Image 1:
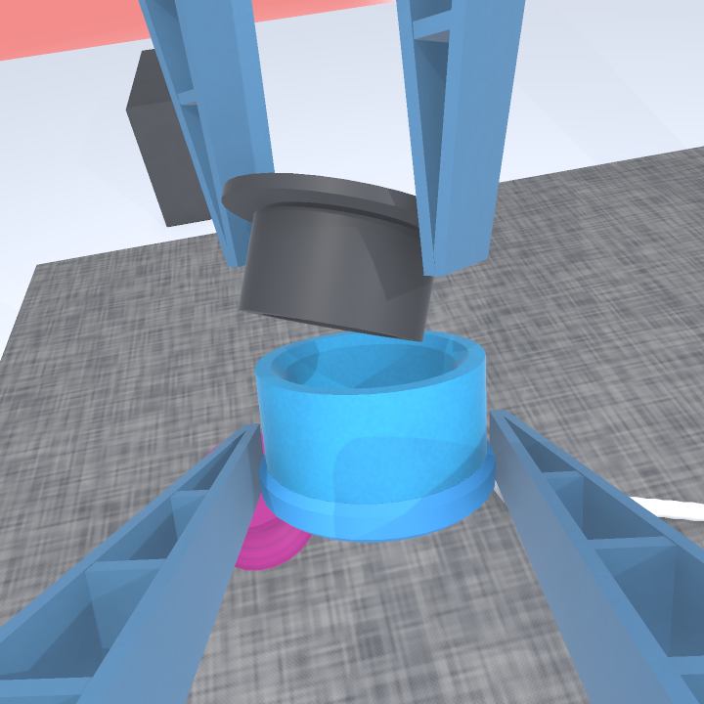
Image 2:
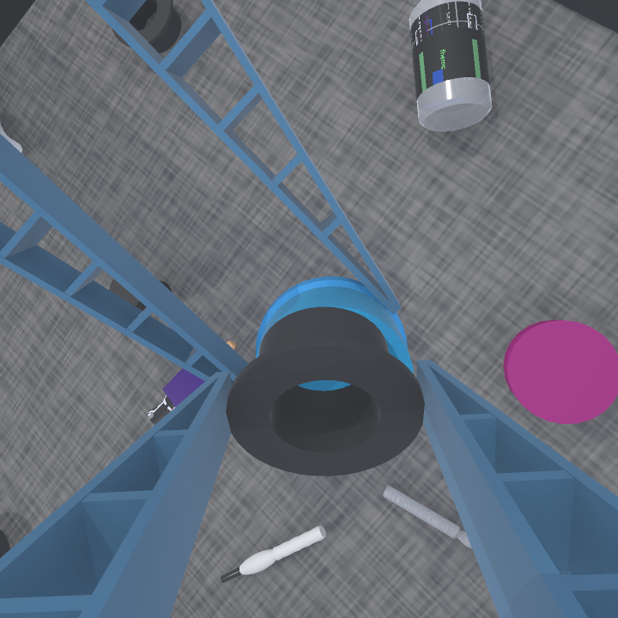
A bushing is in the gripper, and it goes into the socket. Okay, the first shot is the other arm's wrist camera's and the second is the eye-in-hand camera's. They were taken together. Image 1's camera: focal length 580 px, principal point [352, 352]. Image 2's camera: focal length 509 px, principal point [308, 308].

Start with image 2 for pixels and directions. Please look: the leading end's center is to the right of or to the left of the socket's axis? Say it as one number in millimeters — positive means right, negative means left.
-2
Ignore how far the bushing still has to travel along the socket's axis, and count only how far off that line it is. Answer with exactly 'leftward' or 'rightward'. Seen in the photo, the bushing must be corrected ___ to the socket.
rightward
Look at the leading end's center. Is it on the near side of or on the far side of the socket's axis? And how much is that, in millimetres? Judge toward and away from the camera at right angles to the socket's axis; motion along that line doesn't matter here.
Near side, 11 mm
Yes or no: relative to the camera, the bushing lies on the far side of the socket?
No
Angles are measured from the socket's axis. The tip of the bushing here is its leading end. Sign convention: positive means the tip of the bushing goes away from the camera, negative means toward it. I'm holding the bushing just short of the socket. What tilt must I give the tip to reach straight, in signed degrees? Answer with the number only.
20
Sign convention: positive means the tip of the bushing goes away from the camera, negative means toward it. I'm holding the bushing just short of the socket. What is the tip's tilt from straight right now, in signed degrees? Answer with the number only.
-20
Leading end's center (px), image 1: [331, 326]
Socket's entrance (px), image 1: [369, 356]
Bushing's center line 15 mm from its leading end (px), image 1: [346, 234]
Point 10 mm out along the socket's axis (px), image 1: [365, 301]
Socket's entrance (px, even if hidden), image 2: [332, 383]
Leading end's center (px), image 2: [323, 357]
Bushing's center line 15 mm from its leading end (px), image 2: [324, 407]
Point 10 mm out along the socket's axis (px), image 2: [334, 402]
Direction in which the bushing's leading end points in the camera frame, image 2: [0.00, -0.62, 0.78]
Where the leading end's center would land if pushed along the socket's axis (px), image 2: [323, 344]
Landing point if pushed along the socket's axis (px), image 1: [335, 373]
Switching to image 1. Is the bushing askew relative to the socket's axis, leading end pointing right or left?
Left
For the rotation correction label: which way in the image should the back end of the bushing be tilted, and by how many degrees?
Left, 14°
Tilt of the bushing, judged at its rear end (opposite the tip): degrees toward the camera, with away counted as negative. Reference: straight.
-15°
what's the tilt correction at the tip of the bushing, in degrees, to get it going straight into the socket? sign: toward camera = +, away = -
-15°
